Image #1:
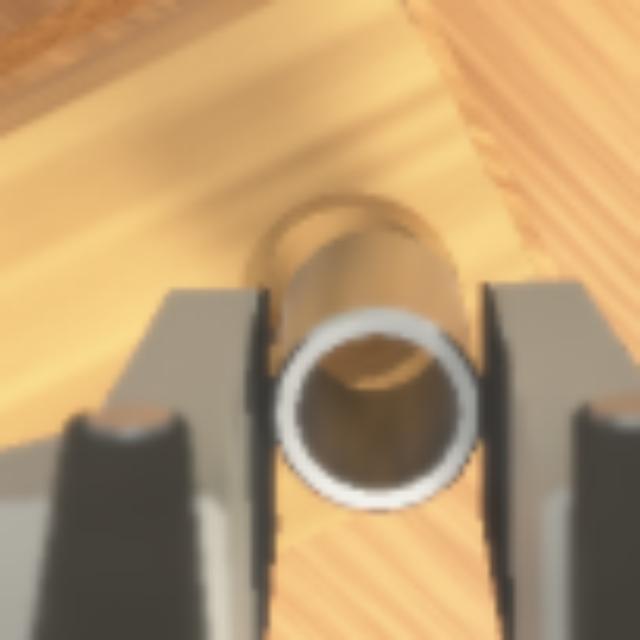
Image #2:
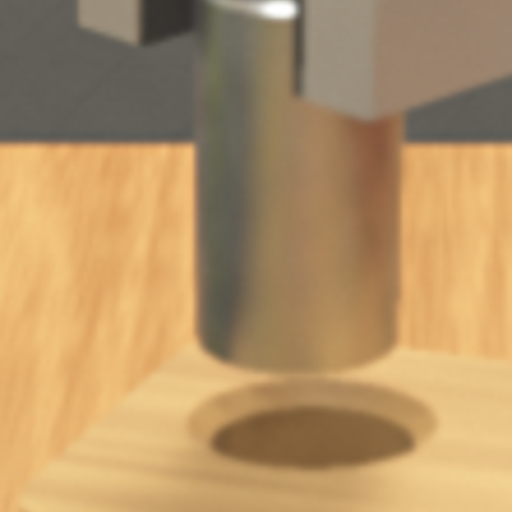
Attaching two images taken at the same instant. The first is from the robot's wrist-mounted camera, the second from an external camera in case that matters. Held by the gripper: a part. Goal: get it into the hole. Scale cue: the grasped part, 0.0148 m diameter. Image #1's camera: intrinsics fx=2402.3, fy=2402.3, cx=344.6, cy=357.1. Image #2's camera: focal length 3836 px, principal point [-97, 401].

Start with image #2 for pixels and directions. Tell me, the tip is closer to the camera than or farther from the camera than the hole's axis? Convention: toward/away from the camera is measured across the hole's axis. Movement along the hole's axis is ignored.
Farther
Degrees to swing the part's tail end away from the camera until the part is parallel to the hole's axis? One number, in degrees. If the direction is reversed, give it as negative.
3
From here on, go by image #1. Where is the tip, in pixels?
[374, 320]
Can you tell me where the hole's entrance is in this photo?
[350, 300]
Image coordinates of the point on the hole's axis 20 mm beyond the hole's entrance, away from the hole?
[360, 367]
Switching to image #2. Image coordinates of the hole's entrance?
[312, 422]
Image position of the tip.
[296, 336]
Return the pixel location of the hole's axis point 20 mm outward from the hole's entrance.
[312, 161]
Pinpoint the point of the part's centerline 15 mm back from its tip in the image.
[298, 142]
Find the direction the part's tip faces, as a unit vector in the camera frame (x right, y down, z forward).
[0.03, 0.92, 0.40]
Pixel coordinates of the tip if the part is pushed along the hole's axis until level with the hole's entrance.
[296, 416]
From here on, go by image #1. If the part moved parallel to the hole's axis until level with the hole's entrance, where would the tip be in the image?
[370, 300]
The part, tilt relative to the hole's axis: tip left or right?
Right
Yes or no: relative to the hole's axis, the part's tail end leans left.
Yes
